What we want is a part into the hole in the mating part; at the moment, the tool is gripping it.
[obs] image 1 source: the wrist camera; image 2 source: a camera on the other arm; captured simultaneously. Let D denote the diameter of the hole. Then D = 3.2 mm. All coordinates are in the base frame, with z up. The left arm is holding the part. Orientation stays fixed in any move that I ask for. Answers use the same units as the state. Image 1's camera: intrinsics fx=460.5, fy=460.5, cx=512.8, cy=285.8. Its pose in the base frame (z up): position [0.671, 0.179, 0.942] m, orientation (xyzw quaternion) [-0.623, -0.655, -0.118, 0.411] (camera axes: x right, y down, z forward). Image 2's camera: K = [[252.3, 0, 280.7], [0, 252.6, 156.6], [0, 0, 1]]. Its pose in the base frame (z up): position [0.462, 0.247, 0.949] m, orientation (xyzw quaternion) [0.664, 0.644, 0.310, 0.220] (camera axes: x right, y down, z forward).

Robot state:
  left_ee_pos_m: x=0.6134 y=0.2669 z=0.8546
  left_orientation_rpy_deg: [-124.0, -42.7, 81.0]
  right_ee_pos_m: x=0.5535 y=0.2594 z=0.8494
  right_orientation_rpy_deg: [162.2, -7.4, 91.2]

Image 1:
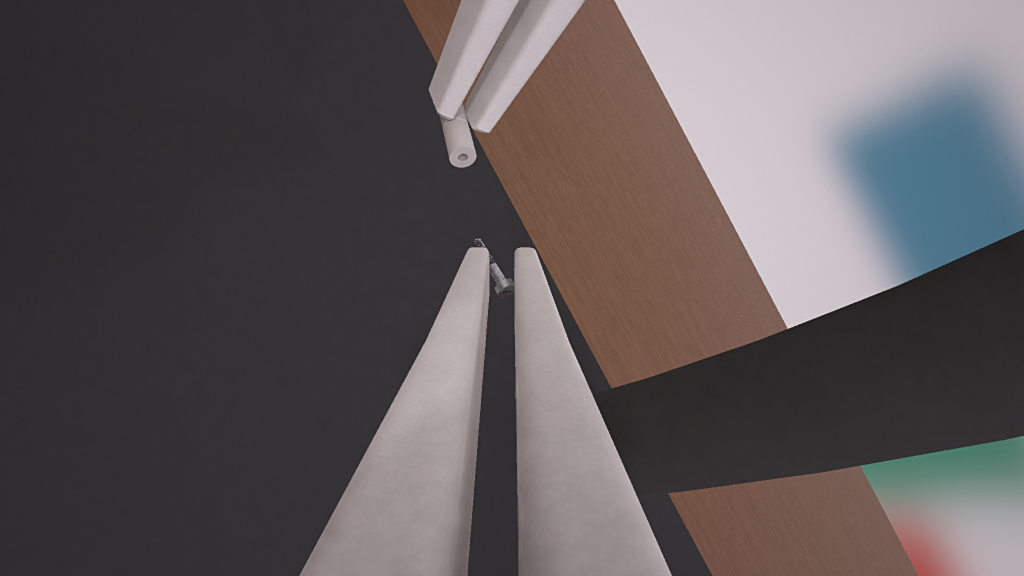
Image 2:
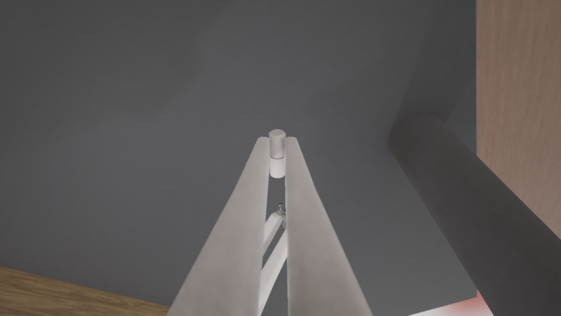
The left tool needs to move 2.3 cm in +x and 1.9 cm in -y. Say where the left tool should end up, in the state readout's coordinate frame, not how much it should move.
x=0.6364 y=0.2479 z=0.8546

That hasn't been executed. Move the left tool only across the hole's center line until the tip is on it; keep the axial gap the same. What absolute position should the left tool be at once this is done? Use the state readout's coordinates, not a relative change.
x=0.6126 y=0.2645 z=0.8596
